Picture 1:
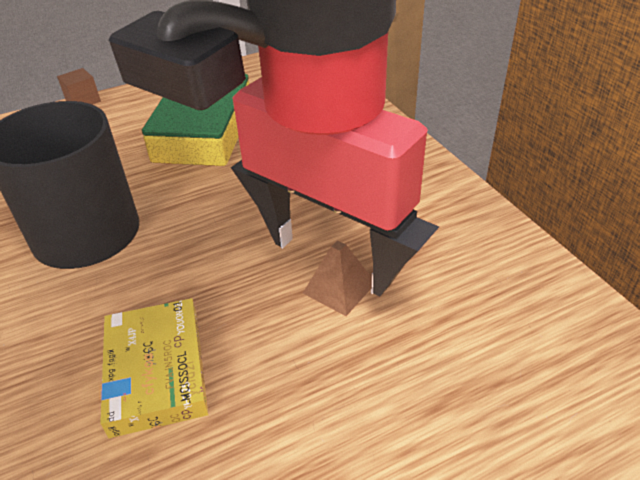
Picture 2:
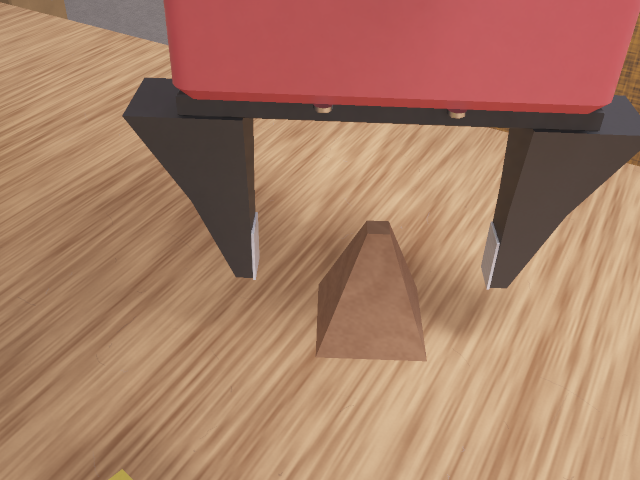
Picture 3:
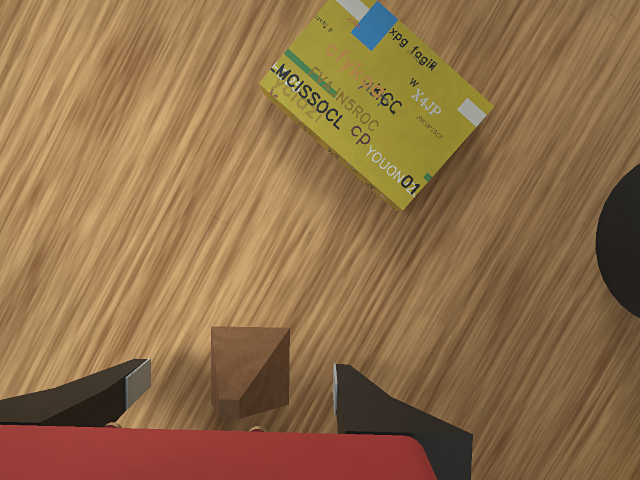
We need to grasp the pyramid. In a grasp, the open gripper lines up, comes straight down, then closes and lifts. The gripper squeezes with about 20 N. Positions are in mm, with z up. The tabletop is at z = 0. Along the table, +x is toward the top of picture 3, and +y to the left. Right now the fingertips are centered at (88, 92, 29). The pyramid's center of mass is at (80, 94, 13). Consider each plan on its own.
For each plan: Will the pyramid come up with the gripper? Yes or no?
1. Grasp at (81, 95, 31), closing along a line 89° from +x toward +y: Yes
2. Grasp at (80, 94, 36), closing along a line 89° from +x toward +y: Yes
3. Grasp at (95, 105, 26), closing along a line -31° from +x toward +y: No
